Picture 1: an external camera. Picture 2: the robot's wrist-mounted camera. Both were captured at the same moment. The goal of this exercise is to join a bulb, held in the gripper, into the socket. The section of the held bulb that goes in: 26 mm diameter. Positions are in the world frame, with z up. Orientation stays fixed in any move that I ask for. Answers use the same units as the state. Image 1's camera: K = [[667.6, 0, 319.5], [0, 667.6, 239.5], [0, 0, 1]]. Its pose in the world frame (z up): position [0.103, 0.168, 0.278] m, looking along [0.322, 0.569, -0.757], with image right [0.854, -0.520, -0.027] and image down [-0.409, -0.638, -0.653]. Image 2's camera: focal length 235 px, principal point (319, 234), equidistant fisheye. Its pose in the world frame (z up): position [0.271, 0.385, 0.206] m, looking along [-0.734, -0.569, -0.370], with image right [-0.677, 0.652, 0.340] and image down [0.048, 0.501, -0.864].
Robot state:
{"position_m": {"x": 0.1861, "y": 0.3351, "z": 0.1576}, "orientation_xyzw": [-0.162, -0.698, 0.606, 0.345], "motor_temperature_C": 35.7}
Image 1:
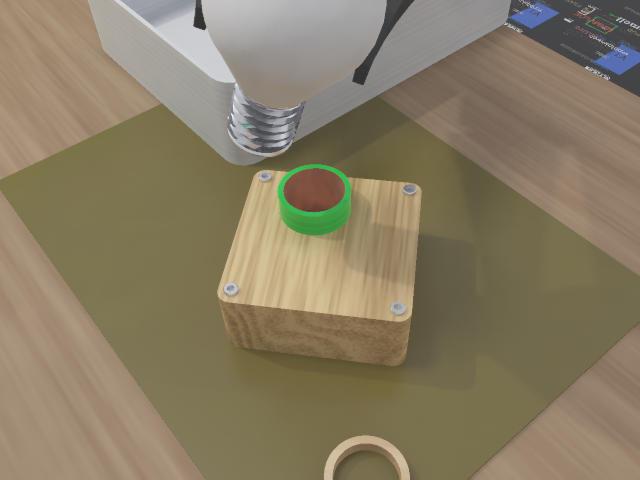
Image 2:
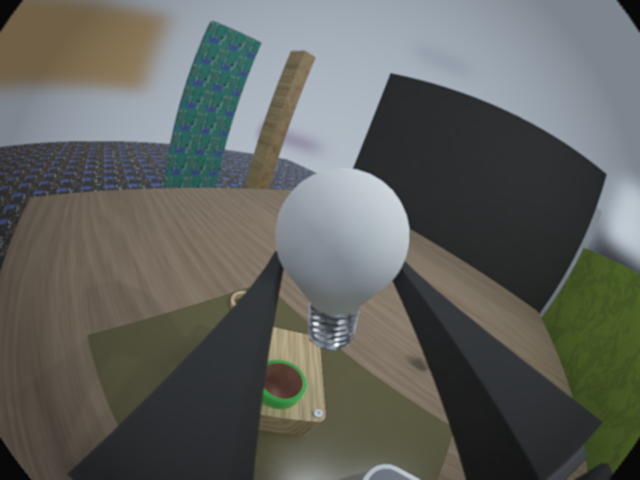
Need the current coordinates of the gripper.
{"x": 0.1861, "y": 0.3351, "z": 0.1576}

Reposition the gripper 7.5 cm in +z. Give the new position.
{"x": 0.1861, "y": 0.3351, "z": 0.2326}
